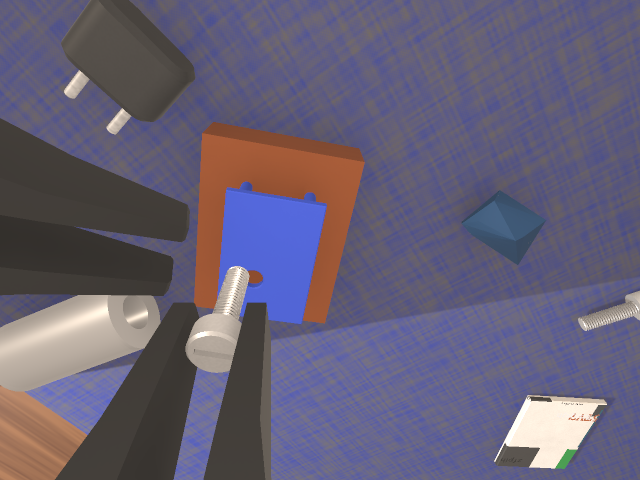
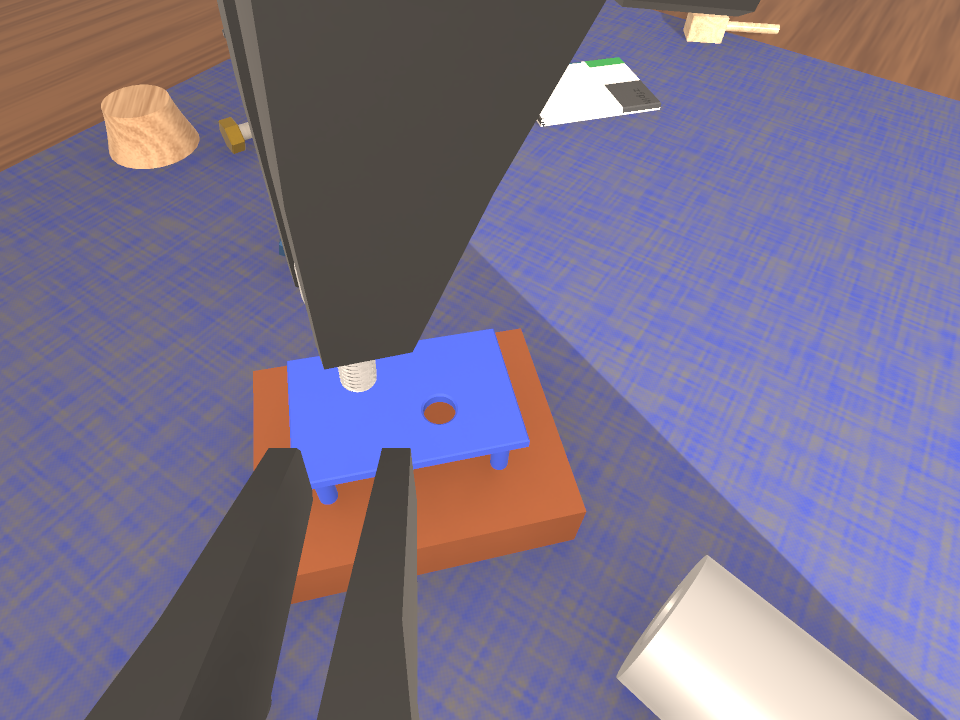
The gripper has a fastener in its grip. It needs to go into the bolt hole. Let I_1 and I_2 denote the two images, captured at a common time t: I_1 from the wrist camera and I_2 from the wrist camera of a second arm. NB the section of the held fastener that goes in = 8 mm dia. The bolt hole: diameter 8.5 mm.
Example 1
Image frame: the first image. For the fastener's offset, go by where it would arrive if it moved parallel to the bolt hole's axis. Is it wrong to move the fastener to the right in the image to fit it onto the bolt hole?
No
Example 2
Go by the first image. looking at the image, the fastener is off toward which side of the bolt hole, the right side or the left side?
the left side
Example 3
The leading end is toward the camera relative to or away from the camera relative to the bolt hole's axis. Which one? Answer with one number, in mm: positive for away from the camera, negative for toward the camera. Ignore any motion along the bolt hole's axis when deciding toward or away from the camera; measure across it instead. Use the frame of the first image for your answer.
-17
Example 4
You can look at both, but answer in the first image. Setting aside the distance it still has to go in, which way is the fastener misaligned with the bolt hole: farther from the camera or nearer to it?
Nearer
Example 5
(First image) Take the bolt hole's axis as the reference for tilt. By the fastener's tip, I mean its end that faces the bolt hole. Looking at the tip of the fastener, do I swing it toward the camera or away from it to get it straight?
Away
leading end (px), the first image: (238, 275)
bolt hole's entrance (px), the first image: (252, 279)
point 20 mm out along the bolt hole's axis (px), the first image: (246, 310)
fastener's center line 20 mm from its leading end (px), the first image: (226, 314)
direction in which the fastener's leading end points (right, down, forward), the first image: [0.00, -0.51, 0.86]
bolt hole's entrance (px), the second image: (439, 408)
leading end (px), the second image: (358, 378)
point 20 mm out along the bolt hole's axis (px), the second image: (437, 362)
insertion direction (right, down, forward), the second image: [-0.04, 0.61, 0.79]
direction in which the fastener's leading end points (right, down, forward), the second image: [-0.08, 0.60, 0.80]
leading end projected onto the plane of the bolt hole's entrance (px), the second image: (371, 434)
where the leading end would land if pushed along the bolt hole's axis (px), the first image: (247, 240)
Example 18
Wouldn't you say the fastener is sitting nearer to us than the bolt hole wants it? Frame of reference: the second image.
Yes
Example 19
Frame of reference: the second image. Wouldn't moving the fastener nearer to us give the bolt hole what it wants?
No
